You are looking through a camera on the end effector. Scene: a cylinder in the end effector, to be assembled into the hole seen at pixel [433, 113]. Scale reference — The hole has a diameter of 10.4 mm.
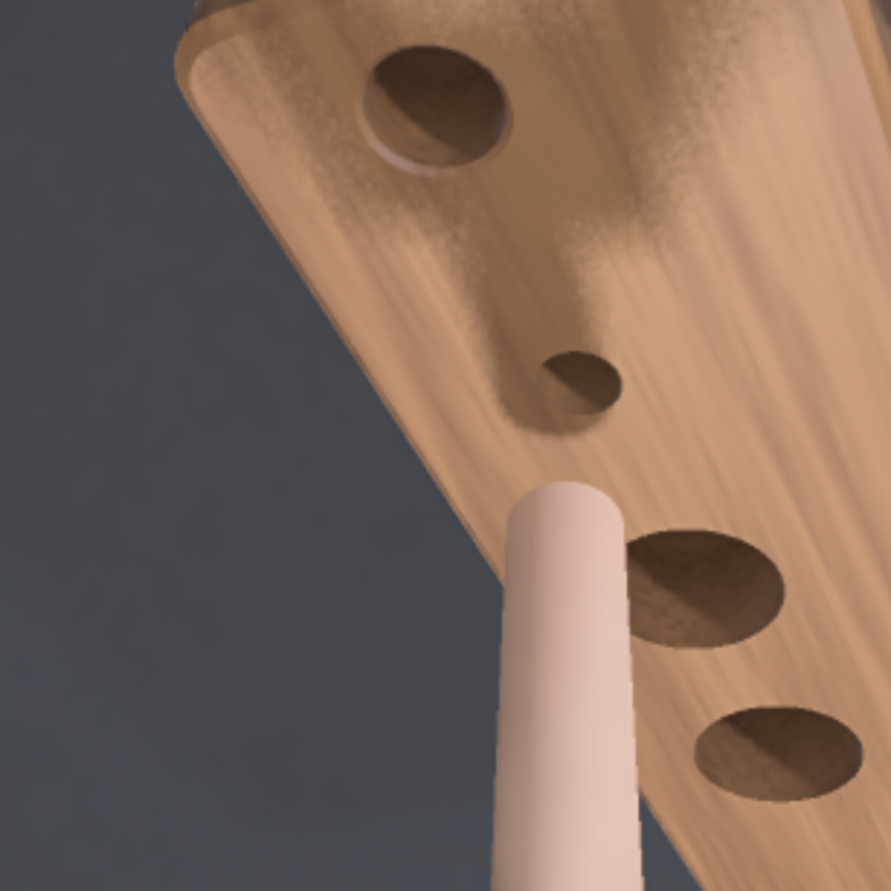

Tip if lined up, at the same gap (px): [410, 212]
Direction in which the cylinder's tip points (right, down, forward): [-0.02, -0.56, 0.83]
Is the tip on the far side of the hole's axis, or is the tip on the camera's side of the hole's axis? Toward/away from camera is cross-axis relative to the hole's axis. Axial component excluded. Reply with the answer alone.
Far side
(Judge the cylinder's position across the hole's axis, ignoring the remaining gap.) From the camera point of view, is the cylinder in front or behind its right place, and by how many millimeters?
Behind, 29.5 mm
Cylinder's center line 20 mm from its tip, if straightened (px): [542, 737]
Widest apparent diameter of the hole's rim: 147 px
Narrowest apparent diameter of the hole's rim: 118 px
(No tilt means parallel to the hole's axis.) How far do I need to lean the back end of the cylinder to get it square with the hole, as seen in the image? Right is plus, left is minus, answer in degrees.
-3°
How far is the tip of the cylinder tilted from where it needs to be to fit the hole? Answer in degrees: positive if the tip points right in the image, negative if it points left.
-3°
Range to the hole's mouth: 12.5 cm
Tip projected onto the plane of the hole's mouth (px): [575, 428]
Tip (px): [565, 529]
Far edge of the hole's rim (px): [427, 171]
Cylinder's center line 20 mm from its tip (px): [565, 698]
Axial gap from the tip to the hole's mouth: 11.4 mm
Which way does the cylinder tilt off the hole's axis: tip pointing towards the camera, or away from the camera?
Away
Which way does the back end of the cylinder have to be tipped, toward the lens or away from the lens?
Away from the lens
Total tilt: 13°
